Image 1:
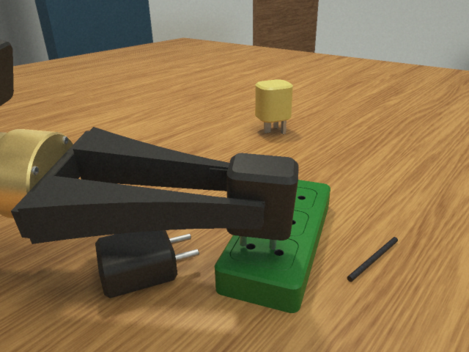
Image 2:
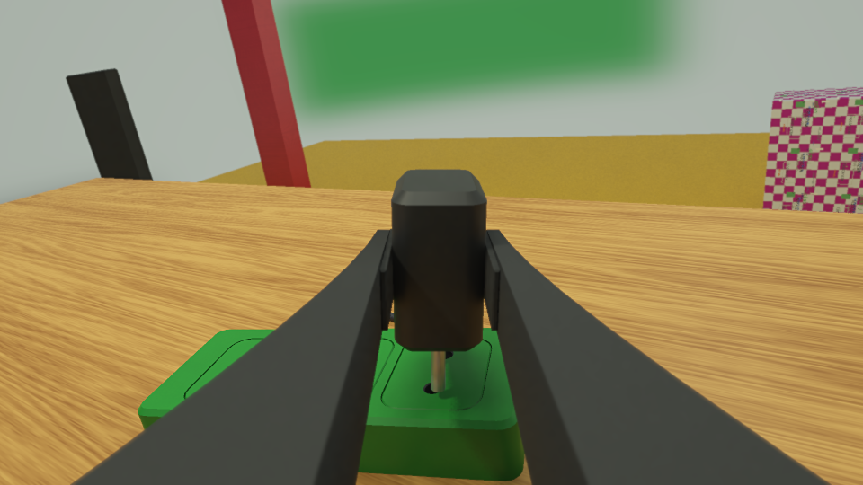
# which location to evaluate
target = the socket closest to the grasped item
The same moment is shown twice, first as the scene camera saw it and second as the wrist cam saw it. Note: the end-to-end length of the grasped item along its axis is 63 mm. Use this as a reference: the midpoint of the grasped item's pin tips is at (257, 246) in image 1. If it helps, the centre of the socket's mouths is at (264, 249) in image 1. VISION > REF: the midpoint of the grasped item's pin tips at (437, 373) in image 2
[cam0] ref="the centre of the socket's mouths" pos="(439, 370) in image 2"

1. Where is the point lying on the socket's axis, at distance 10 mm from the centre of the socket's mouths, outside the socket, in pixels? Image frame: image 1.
(264, 236)
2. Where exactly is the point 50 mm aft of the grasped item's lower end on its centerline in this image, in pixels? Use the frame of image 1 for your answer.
(262, 184)
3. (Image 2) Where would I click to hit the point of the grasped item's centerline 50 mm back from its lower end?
(438, 224)
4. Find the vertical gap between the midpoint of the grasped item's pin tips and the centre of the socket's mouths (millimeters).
2.1 mm
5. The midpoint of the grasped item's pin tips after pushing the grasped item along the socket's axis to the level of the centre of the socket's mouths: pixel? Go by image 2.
(438, 378)
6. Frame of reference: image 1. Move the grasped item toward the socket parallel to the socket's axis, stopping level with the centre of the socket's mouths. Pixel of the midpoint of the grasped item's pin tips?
(257, 248)
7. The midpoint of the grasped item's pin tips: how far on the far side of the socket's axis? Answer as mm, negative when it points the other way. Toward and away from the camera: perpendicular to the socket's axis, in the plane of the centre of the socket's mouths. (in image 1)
+0.6
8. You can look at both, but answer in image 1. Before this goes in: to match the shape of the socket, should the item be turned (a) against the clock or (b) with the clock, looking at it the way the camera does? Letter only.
b
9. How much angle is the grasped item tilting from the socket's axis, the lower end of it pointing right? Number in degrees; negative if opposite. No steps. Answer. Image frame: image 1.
-3
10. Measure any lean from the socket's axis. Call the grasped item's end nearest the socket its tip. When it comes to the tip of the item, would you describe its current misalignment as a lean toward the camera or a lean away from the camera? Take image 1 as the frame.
Away
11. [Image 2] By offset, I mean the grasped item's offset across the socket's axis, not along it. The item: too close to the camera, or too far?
Too close
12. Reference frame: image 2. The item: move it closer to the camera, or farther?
Farther
